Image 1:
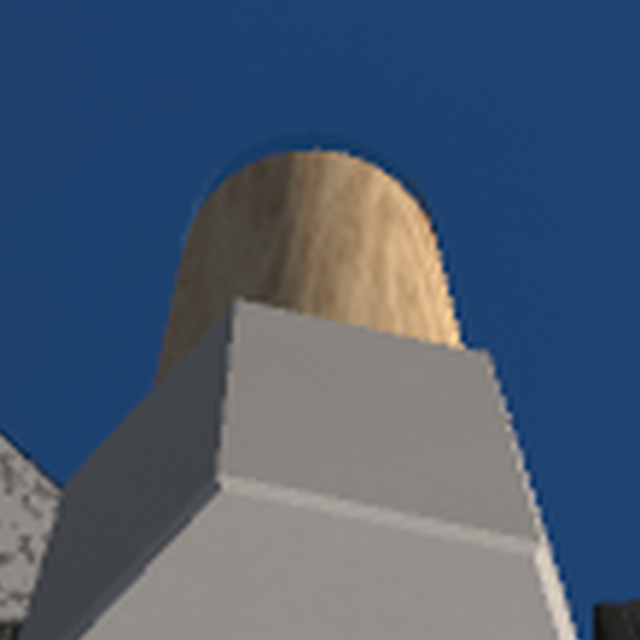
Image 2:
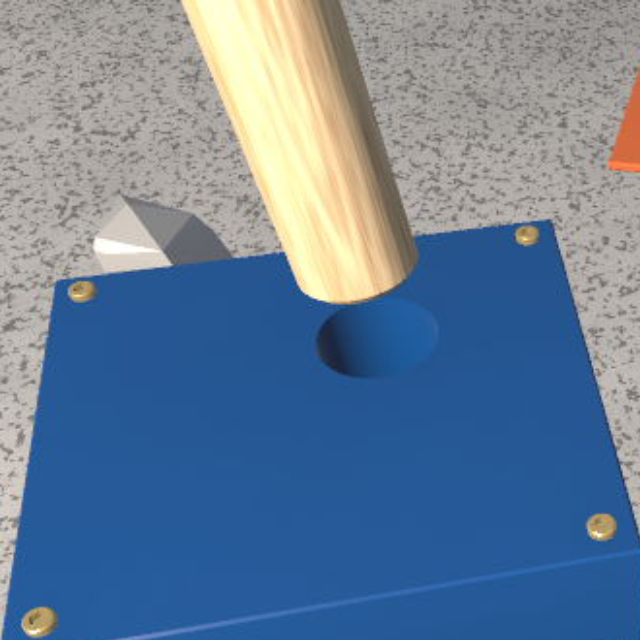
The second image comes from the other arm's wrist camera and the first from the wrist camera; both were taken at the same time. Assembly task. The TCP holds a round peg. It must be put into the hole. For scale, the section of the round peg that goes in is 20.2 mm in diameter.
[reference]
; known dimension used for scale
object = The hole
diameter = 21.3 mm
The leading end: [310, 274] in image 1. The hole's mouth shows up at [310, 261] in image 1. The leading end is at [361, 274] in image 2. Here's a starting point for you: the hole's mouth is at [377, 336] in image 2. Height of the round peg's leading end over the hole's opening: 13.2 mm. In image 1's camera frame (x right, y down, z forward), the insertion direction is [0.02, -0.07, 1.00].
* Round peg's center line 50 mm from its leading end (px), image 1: [312, 443]
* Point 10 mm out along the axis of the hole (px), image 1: [310, 269]
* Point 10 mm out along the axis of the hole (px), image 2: [365, 290]
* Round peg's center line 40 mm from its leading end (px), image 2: [272, 27]
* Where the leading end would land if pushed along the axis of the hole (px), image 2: [376, 336]
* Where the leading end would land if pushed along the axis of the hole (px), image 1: [310, 263]
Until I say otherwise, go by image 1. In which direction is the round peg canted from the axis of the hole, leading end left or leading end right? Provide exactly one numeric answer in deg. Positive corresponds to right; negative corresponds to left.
-0.1
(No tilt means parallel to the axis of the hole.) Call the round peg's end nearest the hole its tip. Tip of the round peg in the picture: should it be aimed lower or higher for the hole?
lower
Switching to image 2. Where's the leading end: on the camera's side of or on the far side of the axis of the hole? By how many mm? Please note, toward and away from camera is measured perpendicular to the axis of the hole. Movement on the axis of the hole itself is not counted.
Far side, 0.2 mm
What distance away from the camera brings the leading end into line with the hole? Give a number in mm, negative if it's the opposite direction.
-0.2
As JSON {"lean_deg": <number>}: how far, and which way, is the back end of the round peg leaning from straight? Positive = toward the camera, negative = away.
{"lean_deg": -6.2}
